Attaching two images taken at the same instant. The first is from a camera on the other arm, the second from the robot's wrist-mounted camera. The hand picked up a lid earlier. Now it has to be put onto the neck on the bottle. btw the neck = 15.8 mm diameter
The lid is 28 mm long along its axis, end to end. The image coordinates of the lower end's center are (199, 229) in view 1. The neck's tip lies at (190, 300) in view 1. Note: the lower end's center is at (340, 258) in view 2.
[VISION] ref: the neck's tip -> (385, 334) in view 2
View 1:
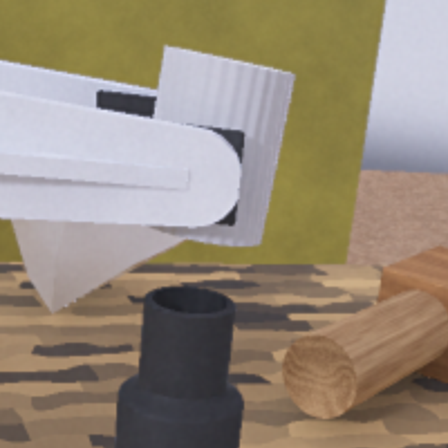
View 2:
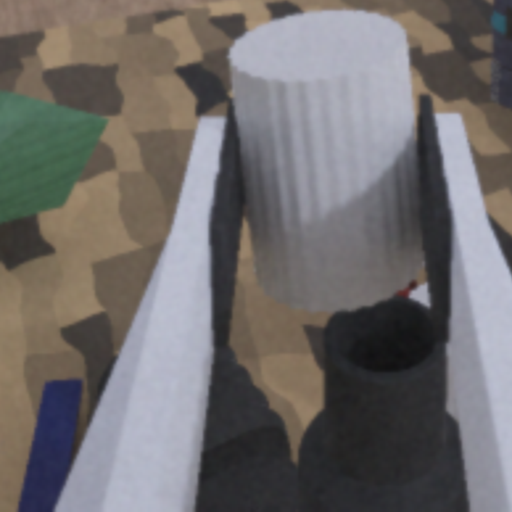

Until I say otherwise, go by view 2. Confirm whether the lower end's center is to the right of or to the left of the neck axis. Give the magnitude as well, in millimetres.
Left, 5.6 mm
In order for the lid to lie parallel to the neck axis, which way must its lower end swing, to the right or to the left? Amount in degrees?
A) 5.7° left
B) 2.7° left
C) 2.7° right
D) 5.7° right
A
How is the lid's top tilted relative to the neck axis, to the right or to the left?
Left
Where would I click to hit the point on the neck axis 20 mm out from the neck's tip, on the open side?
(386, 193)
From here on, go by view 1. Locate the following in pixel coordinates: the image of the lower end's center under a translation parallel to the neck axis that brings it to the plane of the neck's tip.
(193, 290)
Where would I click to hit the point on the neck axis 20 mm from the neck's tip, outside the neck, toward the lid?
(200, 184)
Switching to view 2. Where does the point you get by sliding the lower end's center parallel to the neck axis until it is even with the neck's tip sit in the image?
(340, 334)
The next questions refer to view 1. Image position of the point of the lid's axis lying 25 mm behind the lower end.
(226, 80)
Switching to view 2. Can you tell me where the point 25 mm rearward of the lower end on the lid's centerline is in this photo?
(320, 68)
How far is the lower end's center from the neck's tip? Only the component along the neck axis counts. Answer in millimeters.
10.9 mm
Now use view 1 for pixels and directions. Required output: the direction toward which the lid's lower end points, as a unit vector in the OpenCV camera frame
[-0.20, 0.93, 0.31]
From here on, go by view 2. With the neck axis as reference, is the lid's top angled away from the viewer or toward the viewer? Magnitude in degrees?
Away, 4.8°
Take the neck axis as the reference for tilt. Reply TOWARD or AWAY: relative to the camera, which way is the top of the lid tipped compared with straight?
AWAY
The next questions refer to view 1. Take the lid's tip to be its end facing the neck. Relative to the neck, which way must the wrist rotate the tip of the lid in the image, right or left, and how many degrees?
Right, 5.2 degrees
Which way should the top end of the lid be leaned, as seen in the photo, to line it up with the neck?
Left
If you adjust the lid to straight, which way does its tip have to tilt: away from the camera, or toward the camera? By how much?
Away from the camera, 5.4 degrees
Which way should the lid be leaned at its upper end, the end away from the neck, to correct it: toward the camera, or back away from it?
Toward the camera
